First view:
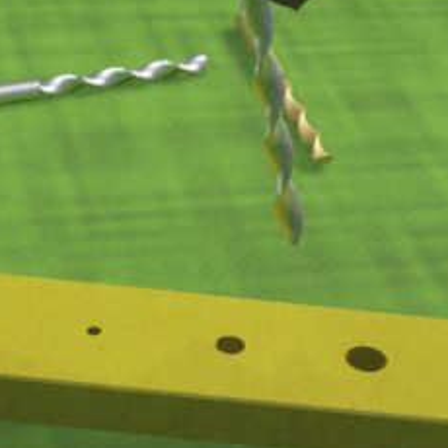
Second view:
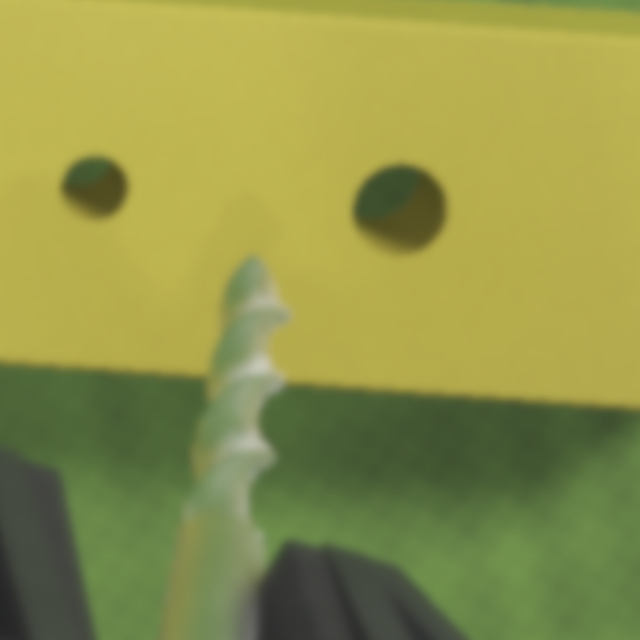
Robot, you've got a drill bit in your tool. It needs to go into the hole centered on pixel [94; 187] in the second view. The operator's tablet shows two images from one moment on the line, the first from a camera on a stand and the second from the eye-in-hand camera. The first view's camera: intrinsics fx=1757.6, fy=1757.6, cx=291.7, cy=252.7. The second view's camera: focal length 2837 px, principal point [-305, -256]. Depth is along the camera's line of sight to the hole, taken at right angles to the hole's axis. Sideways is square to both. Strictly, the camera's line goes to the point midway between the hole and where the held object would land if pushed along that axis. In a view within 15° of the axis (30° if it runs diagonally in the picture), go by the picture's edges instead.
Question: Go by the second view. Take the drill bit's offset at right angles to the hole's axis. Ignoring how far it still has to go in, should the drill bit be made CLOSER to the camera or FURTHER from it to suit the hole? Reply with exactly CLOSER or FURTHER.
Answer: CLOSER
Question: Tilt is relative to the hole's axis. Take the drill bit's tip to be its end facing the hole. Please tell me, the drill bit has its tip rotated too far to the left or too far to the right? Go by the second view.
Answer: Too far to the right.
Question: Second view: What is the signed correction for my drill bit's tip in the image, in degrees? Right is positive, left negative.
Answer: -12°
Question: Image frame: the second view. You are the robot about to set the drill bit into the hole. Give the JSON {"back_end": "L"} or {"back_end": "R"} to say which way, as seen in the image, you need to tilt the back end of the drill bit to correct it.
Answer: {"back_end": "R"}
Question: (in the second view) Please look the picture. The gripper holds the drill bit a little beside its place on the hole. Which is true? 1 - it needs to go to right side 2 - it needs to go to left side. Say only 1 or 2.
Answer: 2
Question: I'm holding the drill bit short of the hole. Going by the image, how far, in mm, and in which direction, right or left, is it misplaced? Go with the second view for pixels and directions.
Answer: 5.7 mm, right
